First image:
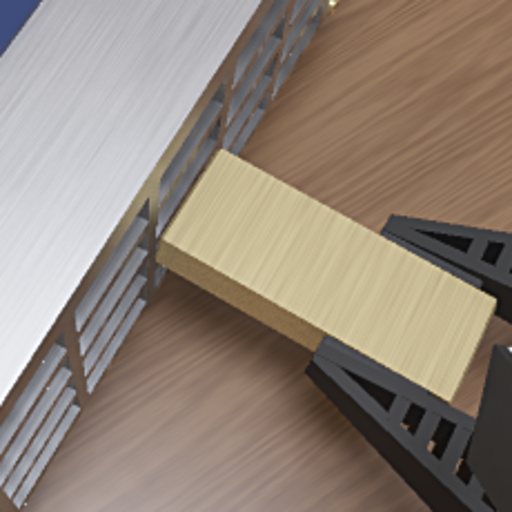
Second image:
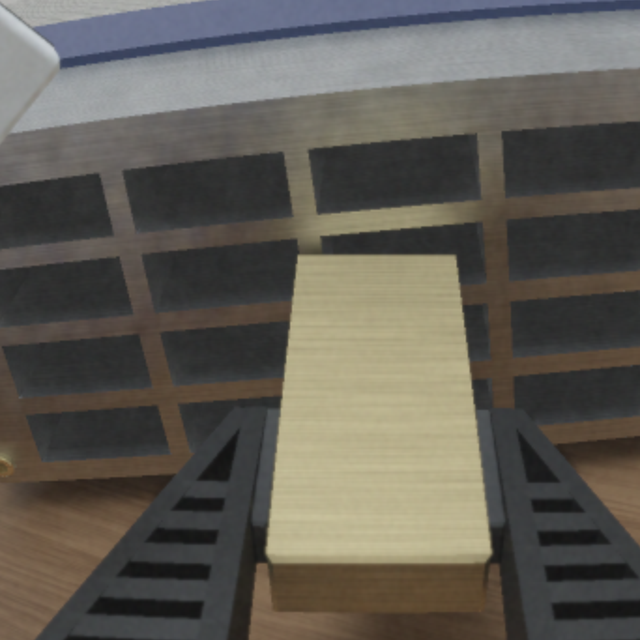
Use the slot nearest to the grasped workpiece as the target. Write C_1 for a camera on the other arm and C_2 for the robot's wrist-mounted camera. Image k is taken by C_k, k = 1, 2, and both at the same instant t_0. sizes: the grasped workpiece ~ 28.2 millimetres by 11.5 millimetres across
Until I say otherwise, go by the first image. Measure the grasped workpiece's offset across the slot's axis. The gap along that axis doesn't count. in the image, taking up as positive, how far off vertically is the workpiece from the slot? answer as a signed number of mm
-6 mm
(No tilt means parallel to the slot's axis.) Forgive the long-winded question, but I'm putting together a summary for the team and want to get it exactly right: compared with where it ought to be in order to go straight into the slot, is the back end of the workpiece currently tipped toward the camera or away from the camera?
Away
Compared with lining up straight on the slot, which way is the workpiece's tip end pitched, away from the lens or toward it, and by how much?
Toward the lens, 4°
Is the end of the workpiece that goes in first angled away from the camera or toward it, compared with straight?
toward
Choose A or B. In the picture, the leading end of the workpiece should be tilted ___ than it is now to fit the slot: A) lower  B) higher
A
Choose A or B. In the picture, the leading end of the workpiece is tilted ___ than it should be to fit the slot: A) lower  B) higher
B
